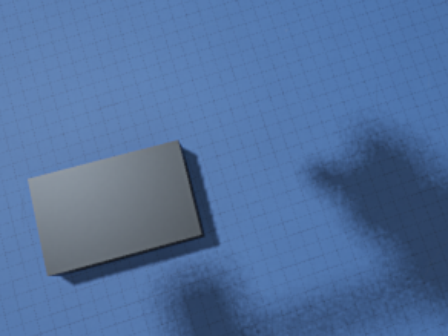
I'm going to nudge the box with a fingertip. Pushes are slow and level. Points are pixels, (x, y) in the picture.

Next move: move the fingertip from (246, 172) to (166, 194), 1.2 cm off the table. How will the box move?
It slides along with almost no turn.

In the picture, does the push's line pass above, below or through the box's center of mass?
Through it

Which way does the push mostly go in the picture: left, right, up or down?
left
